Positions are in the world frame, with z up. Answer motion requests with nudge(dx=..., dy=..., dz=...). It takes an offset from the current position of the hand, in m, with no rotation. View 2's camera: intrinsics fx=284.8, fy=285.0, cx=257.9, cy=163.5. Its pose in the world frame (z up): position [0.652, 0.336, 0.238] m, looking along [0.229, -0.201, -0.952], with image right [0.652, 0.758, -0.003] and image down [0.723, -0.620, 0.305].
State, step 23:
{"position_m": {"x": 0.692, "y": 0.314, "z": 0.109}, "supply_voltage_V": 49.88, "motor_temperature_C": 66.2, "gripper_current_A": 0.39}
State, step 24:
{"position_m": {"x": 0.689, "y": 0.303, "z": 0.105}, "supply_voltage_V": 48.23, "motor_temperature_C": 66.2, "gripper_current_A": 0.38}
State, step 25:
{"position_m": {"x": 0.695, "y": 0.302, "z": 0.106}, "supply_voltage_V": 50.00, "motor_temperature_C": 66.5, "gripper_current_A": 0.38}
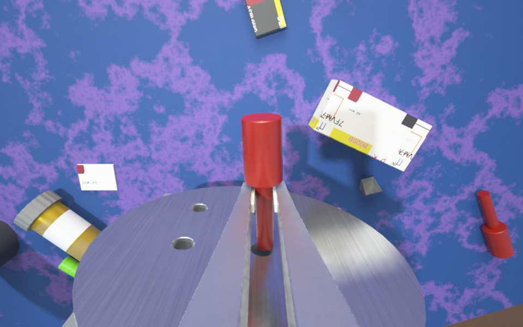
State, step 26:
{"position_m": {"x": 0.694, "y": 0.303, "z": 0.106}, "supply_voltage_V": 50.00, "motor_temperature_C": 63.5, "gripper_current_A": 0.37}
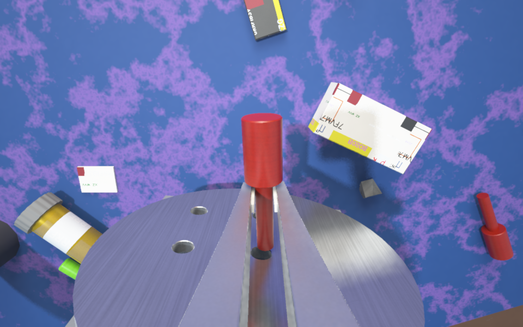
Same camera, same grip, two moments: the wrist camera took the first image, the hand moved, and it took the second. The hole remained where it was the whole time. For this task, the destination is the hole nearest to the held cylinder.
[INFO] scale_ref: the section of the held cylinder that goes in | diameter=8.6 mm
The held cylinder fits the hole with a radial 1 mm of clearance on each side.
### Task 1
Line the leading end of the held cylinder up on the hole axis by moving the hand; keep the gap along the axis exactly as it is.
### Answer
nudge(dx=-0.001, dy=-0.001, dz=0.003)

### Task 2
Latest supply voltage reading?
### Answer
50.00 V
